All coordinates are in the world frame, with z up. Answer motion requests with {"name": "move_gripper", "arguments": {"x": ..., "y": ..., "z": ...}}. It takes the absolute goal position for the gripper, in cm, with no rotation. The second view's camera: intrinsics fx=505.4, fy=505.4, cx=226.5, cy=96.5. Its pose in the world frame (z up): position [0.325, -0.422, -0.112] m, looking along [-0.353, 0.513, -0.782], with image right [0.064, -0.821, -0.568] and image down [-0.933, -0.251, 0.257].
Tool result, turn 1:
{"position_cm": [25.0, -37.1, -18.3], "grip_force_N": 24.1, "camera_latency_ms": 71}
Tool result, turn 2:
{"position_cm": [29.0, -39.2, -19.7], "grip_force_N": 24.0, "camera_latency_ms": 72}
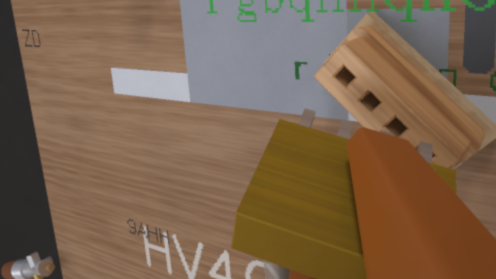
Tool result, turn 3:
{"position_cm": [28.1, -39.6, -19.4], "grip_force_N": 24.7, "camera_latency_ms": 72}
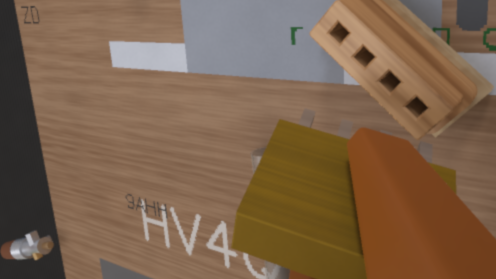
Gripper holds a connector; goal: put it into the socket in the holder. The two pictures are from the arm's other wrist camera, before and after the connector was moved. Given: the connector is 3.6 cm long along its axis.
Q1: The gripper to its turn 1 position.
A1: {"name": "move_gripper", "arguments": {"x": 25.0, "y": -37.1, "z": -18.3}}
